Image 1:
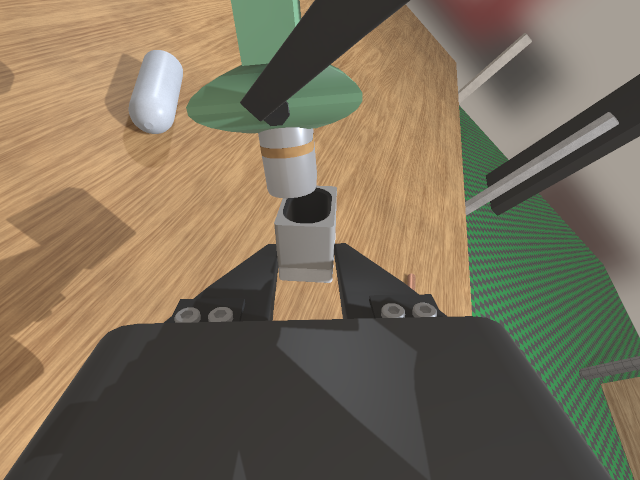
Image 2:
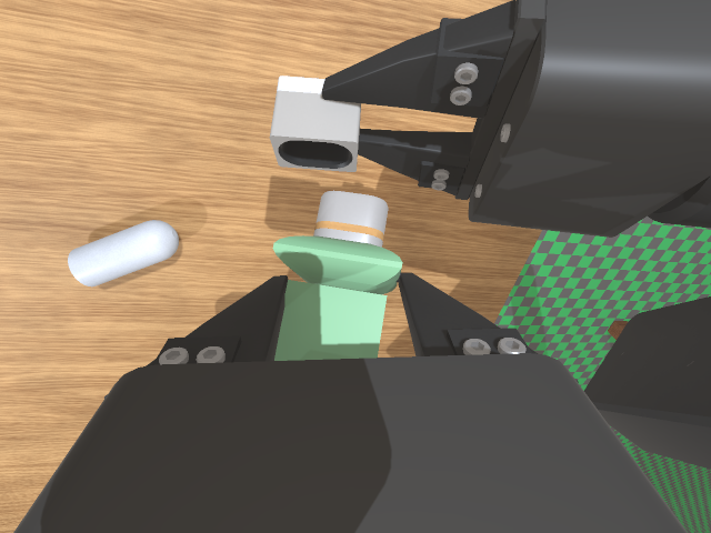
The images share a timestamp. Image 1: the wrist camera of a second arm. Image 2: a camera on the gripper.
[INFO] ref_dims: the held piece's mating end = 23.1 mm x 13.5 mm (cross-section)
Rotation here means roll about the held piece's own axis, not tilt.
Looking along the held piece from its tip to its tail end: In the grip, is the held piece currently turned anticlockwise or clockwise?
Clockwise
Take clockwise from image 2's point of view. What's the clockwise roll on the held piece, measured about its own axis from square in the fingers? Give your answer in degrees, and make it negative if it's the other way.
-5
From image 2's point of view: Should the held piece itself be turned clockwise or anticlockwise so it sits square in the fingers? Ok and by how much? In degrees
5° clockwise
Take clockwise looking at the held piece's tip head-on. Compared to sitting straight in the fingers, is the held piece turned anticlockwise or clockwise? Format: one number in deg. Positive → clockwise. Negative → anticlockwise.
5
